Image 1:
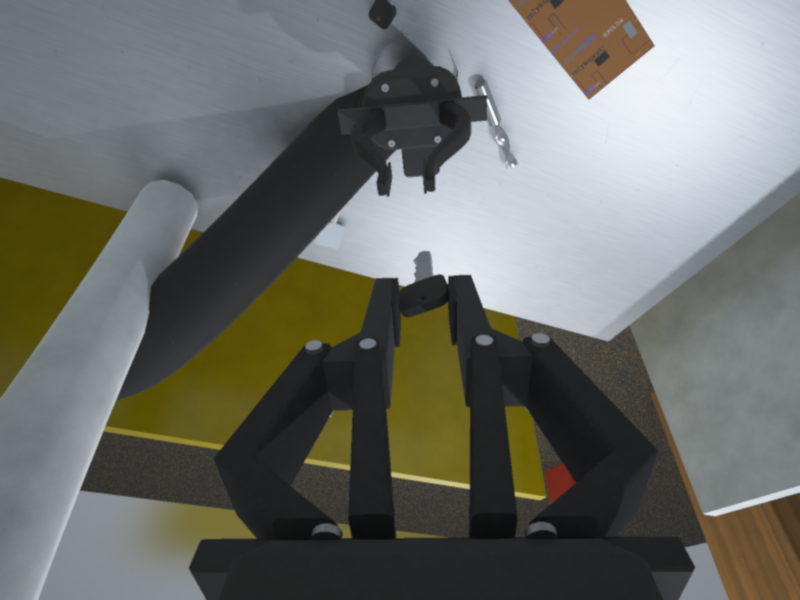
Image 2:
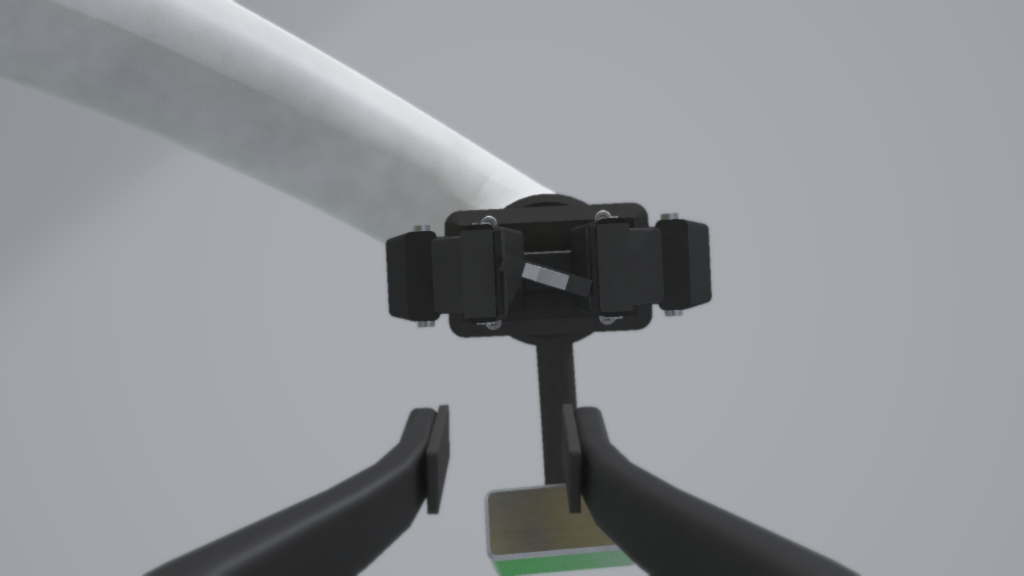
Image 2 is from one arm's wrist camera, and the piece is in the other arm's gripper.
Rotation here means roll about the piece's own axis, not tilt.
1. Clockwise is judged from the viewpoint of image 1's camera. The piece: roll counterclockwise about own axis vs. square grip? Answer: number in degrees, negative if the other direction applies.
20
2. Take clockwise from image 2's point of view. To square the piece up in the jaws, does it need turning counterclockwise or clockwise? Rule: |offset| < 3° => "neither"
counterclockwise
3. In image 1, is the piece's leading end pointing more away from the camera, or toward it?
away
